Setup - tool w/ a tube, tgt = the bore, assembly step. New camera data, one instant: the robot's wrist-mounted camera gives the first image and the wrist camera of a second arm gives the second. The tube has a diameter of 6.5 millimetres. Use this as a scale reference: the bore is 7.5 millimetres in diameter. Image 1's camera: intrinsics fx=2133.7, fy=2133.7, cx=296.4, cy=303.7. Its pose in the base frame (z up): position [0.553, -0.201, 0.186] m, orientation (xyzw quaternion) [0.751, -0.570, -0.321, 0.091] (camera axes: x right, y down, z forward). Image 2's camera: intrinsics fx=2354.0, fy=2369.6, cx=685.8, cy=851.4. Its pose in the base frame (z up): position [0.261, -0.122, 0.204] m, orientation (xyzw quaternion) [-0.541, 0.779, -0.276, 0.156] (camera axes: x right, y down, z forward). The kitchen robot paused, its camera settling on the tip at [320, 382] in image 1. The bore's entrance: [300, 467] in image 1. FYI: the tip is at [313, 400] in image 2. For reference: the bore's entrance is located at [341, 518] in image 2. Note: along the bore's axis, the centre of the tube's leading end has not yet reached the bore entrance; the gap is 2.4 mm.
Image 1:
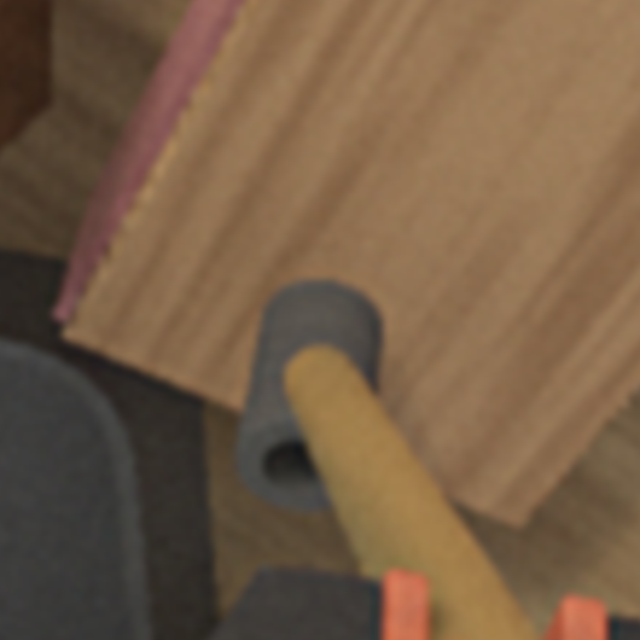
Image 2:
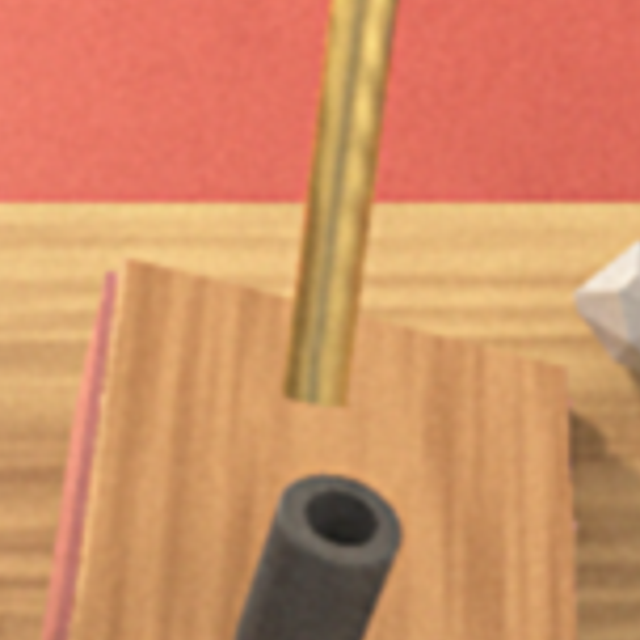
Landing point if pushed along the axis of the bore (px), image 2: [308, 417]
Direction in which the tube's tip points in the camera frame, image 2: [-0.17, 0.94, 0.28]
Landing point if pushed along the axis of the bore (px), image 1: [323, 364]
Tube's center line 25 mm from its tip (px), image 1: [348, 431]

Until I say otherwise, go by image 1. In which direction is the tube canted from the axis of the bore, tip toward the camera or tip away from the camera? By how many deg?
35° away
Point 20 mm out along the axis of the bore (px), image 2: [394, 370]

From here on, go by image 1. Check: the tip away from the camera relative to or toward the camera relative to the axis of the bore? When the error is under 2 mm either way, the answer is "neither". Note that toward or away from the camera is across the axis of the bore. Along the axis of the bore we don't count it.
Toward
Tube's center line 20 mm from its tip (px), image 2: [340, 195]

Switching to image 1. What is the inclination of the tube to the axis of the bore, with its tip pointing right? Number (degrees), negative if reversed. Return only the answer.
-6

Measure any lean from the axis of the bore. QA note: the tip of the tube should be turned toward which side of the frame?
Right
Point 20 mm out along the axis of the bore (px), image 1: [275, 629]

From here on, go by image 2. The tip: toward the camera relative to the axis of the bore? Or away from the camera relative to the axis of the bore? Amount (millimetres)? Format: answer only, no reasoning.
12.0 mm away

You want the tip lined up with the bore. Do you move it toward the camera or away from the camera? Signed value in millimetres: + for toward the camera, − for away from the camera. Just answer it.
12.0

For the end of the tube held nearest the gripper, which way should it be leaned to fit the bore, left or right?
right
